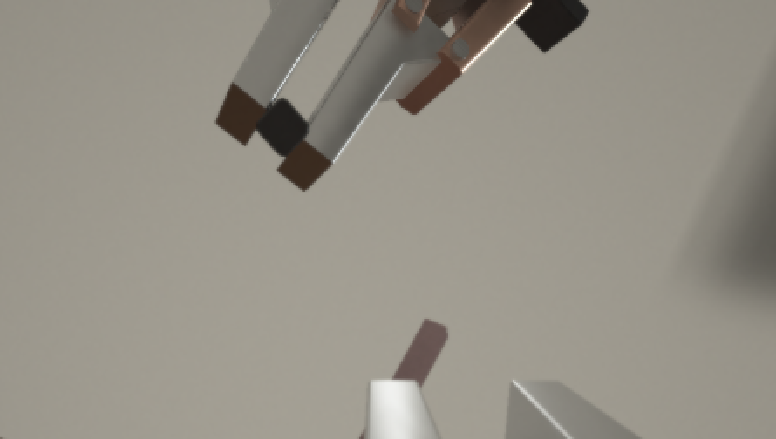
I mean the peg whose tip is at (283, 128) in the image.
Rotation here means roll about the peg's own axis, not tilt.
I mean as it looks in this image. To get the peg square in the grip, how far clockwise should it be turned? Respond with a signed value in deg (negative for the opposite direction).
-10
